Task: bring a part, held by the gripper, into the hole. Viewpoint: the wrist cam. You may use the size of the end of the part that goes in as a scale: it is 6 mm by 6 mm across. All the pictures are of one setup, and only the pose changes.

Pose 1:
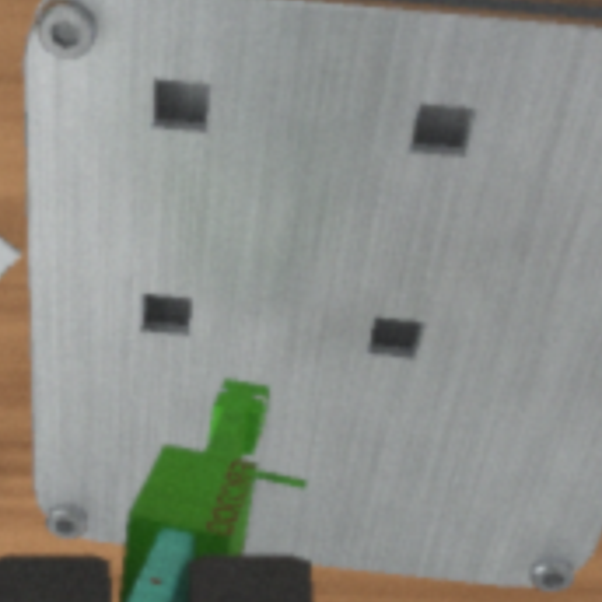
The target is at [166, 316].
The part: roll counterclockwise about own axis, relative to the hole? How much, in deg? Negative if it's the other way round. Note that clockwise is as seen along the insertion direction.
-0.3

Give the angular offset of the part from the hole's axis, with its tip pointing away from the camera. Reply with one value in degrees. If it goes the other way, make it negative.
15.6

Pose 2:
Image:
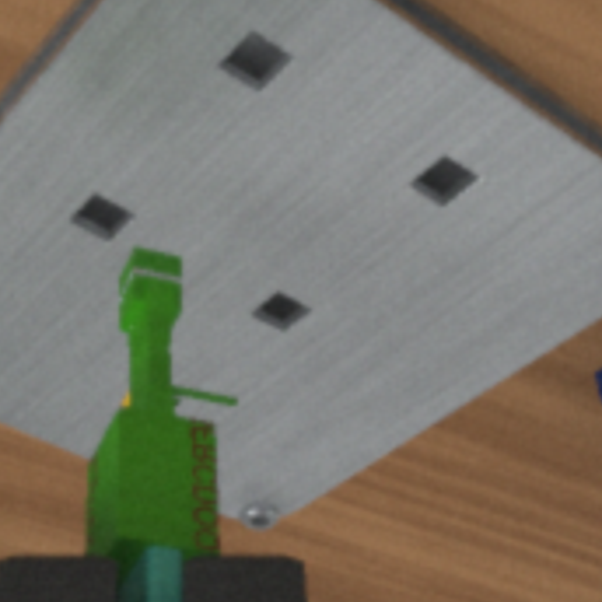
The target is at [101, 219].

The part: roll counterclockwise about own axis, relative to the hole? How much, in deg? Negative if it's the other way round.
17.8

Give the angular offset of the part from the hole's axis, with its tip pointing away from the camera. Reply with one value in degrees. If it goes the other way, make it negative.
-0.8

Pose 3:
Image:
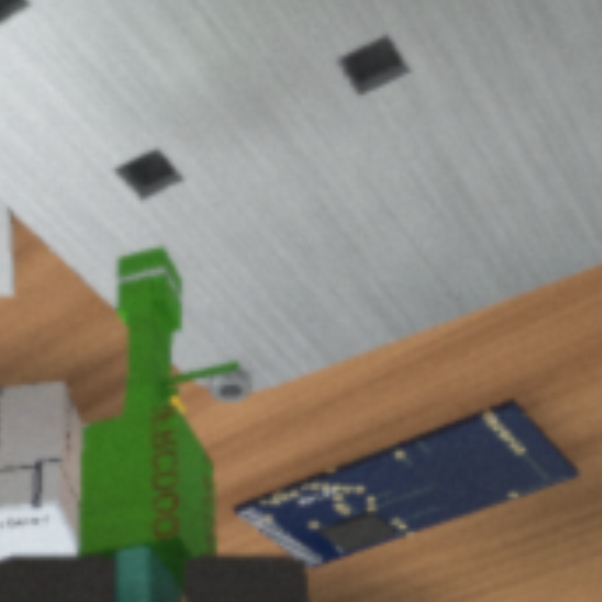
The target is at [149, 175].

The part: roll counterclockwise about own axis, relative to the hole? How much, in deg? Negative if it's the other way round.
-12.6

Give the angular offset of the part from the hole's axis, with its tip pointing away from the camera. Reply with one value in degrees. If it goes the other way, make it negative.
0.0

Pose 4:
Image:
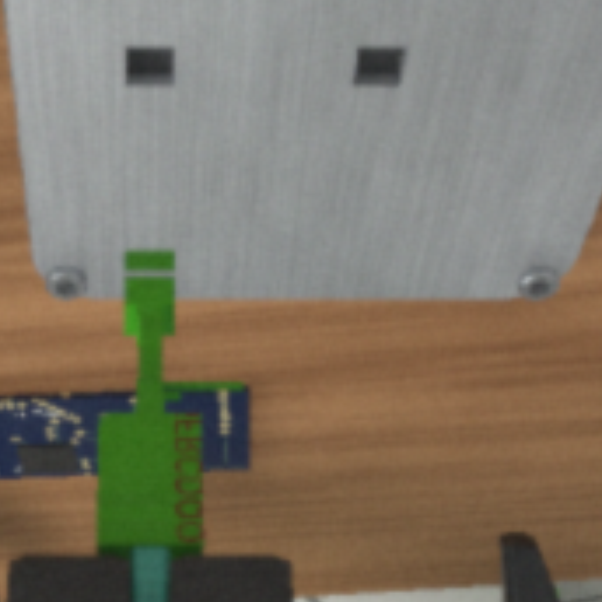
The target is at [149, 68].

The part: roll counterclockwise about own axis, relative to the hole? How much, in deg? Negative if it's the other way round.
0.0

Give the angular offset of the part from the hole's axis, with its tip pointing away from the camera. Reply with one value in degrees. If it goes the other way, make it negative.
0.0

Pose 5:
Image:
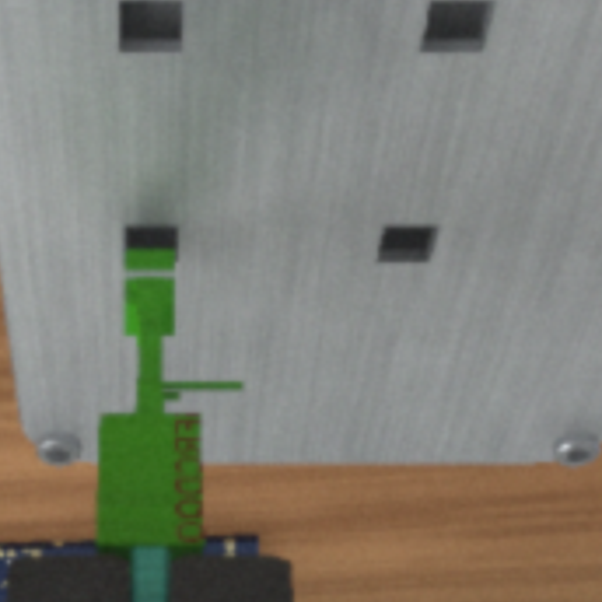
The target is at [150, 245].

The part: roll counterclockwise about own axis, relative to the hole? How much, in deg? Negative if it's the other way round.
0.0

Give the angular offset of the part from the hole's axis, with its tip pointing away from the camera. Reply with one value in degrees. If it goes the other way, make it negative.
0.0

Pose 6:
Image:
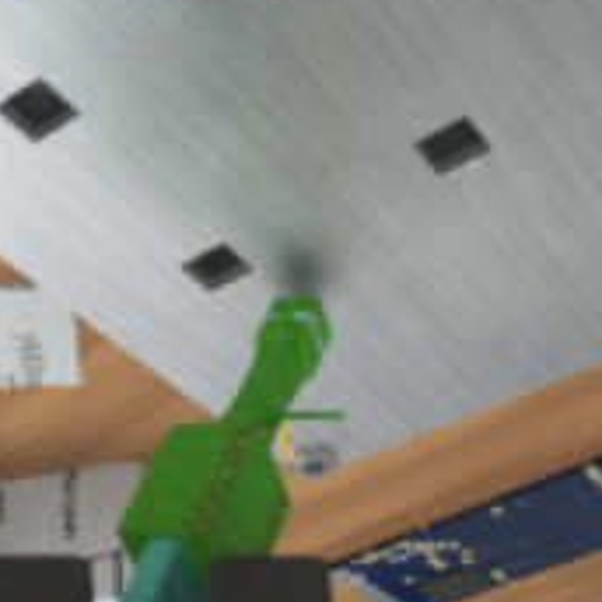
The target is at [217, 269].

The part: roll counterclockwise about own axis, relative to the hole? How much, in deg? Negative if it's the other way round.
-15.4

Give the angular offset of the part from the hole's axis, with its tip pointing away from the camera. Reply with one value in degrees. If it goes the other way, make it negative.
11.2

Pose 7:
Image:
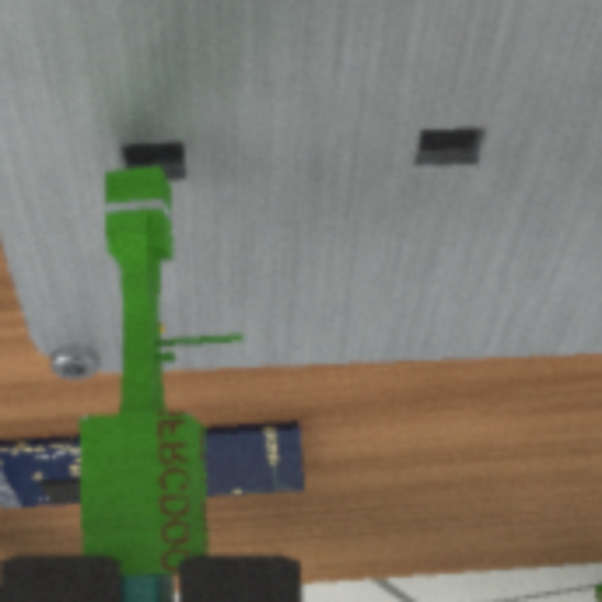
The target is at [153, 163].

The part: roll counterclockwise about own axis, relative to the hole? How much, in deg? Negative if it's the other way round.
7.5

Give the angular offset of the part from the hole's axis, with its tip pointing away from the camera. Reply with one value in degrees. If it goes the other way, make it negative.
-17.4

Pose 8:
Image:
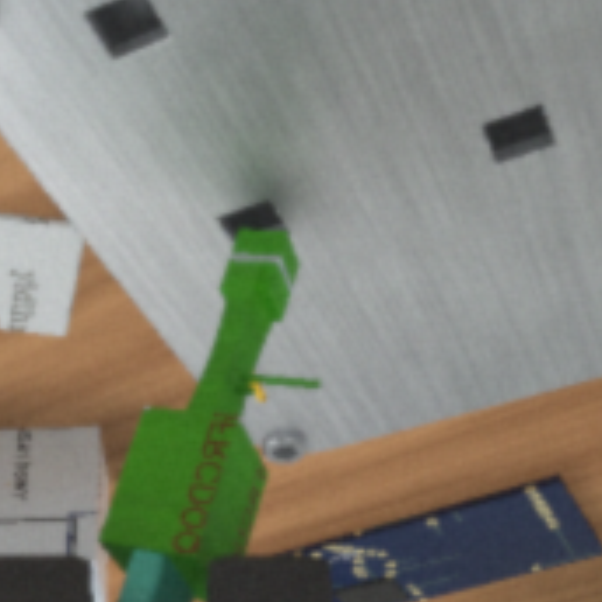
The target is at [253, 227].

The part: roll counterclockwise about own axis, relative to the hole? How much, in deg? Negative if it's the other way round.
-8.4

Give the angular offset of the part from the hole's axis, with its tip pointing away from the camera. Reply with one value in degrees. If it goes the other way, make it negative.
-6.8
